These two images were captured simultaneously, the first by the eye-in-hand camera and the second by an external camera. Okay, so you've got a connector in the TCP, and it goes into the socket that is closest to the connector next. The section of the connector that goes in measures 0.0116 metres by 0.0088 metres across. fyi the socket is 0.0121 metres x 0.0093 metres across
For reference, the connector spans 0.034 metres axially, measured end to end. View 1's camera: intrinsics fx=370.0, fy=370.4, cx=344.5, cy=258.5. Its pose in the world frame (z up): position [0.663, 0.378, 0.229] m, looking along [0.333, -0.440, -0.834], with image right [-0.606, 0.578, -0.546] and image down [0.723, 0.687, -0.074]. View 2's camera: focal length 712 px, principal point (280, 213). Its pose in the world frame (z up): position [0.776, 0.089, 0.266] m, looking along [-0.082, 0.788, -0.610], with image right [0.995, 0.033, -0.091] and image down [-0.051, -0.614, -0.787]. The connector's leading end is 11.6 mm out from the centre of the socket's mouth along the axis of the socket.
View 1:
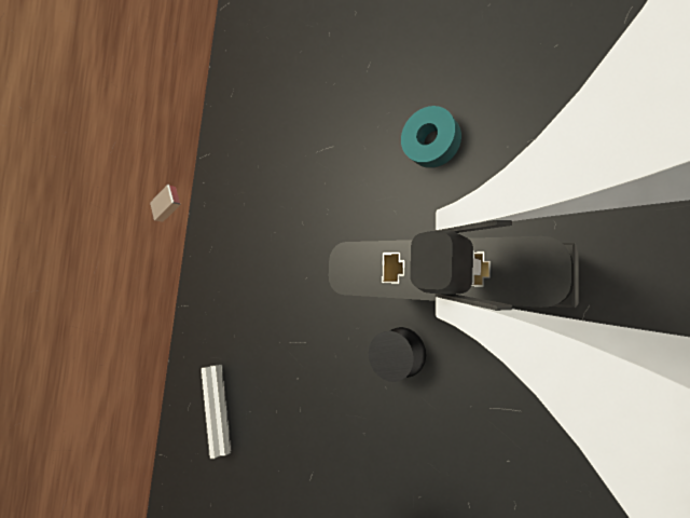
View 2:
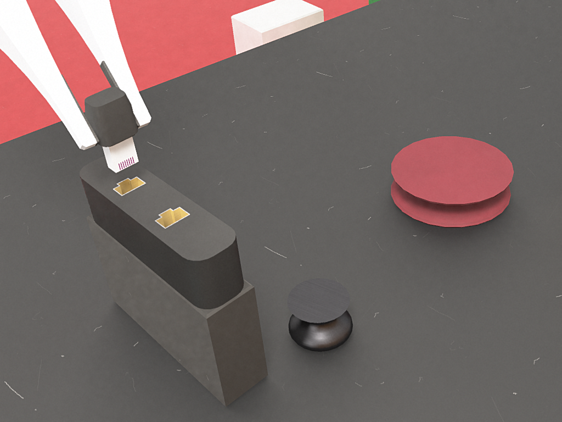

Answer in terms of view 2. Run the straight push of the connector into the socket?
Yes. It's lined up and straight, so guide it straight in.
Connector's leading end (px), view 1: (464, 267)
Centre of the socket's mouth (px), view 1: (472, 269)
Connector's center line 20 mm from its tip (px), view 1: (446, 263)
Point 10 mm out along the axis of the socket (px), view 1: (465, 267)
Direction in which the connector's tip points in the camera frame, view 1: [0.55, 0.08, 0.83]
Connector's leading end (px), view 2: (123, 164)
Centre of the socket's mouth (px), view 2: (129, 186)
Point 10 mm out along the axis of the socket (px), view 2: (124, 167)
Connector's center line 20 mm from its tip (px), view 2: (112, 125)
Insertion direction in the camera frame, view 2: [0.09, 0.79, 0.61]
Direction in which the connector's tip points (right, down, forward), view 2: [0.09, 0.79, 0.61]
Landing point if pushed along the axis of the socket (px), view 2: (129, 186)
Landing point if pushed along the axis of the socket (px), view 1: (473, 269)
